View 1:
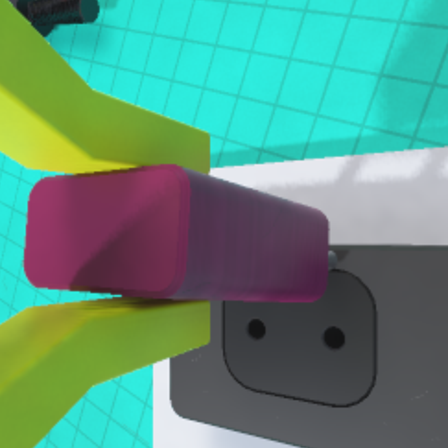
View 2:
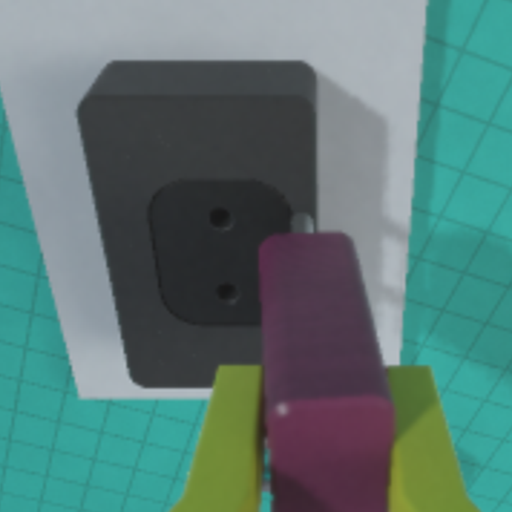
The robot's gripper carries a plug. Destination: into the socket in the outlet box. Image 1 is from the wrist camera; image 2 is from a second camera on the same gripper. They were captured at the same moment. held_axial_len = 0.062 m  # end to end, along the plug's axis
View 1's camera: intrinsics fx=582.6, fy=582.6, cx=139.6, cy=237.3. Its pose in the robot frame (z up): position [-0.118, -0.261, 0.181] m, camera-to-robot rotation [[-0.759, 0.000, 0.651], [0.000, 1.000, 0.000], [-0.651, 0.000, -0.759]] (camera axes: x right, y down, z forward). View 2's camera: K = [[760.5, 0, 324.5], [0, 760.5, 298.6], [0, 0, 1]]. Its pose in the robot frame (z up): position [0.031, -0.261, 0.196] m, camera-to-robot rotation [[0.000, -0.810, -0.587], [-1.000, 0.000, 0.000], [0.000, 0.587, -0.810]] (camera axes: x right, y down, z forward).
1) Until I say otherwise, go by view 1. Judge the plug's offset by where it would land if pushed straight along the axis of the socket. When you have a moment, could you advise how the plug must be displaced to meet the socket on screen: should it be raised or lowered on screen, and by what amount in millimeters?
Lowered, 16.6 mm
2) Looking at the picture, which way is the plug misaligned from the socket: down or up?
Up
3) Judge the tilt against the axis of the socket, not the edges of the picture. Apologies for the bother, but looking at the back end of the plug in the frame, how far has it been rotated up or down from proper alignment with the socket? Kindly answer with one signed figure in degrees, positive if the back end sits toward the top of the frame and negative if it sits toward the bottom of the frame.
+5°
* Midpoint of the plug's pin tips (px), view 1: [287, 259]
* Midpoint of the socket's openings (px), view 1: [292, 333]
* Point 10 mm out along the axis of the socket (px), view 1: [271, 339]
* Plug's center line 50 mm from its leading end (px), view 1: [145, 238]
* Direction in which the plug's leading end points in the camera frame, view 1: [0.65, 0.09, 0.75]
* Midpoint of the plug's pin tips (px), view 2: [302, 259]
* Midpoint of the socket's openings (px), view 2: [224, 257]
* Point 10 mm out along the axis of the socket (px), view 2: [219, 284]
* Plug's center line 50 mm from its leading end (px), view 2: [324, 427]
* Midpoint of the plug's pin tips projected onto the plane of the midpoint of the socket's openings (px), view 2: [302, 255]
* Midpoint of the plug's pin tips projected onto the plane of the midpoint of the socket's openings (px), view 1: [290, 259]
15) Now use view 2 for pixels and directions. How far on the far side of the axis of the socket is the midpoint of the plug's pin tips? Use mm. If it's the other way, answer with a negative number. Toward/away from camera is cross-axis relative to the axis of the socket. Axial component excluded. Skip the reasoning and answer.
-3.0
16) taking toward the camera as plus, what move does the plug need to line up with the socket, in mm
-3.0 mm
